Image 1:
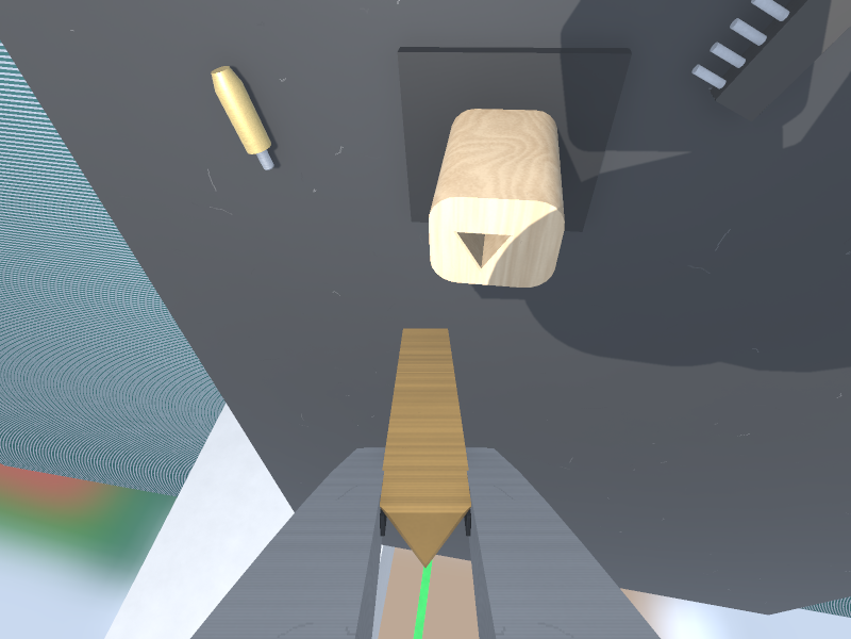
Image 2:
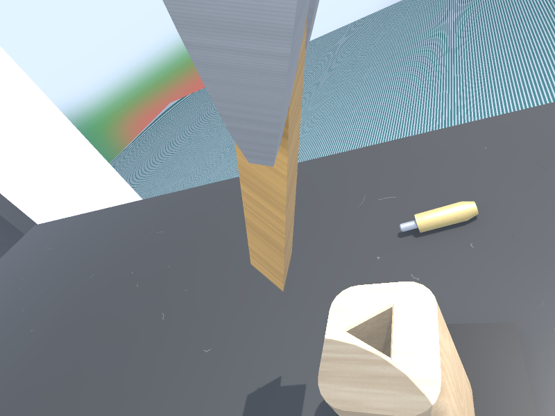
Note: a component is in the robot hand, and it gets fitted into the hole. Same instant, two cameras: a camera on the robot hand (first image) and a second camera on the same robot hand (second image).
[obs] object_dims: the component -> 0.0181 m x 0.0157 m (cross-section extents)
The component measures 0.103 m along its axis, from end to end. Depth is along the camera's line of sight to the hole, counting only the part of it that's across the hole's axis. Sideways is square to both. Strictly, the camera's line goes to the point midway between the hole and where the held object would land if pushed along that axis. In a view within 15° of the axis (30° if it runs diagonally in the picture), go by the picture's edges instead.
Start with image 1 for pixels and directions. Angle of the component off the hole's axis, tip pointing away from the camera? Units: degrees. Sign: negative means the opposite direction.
32

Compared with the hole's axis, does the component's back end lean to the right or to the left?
right

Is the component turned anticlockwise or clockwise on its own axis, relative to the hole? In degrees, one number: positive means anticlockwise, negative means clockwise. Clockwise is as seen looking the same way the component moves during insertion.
0

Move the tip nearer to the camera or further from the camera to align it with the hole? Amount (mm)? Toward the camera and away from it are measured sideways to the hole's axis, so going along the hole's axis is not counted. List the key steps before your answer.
Image 1: tip at (425, 339), hole at (482, 247)
Image 2: tip at (275, 270), hole at (375, 330)
Let g be the gap along the axis, d the offset away from image 1's camera, and s the offset to the right in image 1
s ≈ -15.8 mm
In image 1 it looks 39.2 mm out along the axis: 0.64 g + 0.77 d + 0.06 s = 39.2
In image 2 it looks -22.3 mm across the axis (right is positive): -0.78 d - 0.63 s = -22.3
Solving: g = 13.0 mm, d = 41.4 mm
Final answer: nearer, 41.4 mm

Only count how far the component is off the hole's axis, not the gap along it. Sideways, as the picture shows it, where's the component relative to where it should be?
Too far left

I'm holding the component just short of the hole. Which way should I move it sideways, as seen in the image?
Right.
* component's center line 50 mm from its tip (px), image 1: (425, 397)
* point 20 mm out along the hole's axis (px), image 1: (478, 286)
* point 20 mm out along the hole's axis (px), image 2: (354, 296)
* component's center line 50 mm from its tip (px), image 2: (274, 196)
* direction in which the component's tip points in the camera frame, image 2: [0.00, 0.58, 0.81]
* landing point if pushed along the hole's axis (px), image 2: (289, 288)
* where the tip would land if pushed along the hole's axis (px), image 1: (430, 315)
